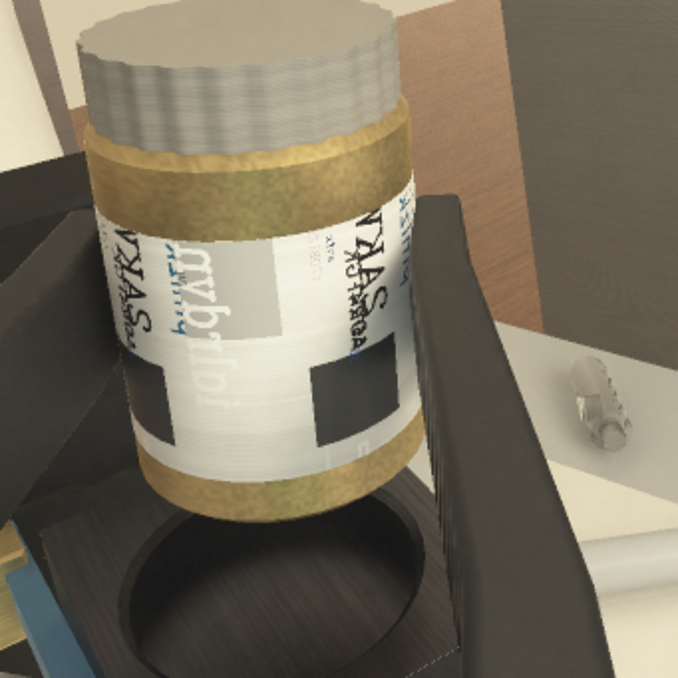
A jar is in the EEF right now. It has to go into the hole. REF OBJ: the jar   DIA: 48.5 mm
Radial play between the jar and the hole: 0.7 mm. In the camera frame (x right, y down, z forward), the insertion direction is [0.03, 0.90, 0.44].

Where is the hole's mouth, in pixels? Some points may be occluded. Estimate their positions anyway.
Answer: (274, 569)

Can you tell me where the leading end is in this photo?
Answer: (287, 439)

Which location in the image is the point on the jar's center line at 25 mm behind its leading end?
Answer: (273, 311)

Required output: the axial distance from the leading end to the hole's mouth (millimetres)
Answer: 22

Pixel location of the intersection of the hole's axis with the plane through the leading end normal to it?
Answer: (257, 471)

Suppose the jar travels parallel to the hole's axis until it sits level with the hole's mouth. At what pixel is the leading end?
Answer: (302, 535)

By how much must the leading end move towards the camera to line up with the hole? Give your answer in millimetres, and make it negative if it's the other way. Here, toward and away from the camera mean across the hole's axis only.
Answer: 7

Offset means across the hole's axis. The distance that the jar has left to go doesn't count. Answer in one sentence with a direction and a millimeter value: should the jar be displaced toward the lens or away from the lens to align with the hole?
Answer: It should be displaced 7 mm toward the lens.

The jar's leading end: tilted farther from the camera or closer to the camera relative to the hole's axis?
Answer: Closer

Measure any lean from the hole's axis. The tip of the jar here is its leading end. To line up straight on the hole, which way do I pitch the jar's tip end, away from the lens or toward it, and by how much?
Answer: Away from the lens, 3°
